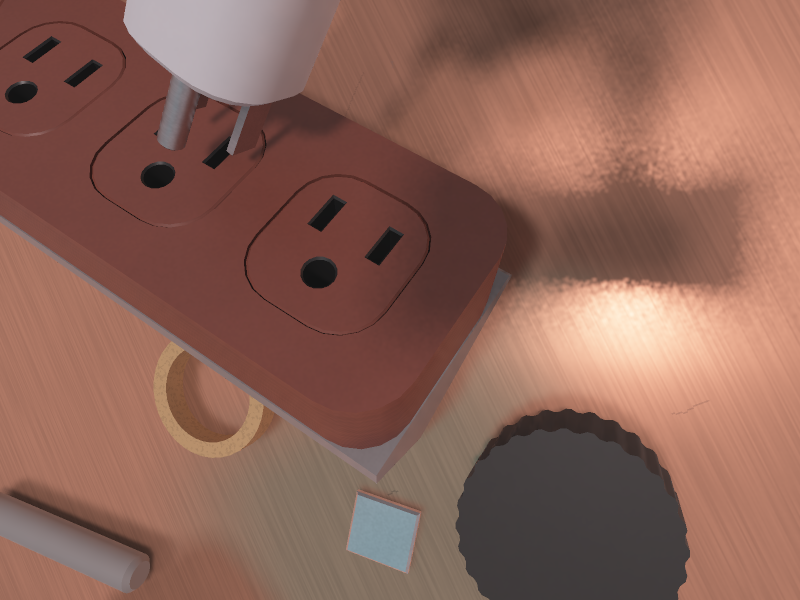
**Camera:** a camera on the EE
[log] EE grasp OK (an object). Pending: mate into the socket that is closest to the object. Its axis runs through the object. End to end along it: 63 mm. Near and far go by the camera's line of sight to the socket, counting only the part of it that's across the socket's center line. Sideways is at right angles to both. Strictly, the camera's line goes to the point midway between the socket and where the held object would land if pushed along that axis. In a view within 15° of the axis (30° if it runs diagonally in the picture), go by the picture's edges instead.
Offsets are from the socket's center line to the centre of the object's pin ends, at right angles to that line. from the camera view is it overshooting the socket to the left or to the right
to the right

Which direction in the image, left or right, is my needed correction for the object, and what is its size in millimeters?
Left, 4 mm

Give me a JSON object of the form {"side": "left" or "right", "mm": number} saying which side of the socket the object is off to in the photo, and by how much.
{"side": "right", "mm": 4}

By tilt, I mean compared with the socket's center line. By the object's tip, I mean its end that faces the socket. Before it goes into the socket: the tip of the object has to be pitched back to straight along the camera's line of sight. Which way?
Away from the lens

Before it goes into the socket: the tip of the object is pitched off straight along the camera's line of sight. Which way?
Toward the lens

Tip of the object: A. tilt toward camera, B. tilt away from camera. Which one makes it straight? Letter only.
B

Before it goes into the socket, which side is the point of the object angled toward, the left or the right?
It's angled toward the left.

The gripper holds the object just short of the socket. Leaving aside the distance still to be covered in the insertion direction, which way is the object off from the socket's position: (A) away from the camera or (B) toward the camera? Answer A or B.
B

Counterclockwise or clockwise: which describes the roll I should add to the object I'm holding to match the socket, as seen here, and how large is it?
Counterclockwise, 2°.

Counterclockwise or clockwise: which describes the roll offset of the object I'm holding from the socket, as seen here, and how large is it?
Clockwise, 2°.

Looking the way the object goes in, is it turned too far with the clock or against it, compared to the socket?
With it
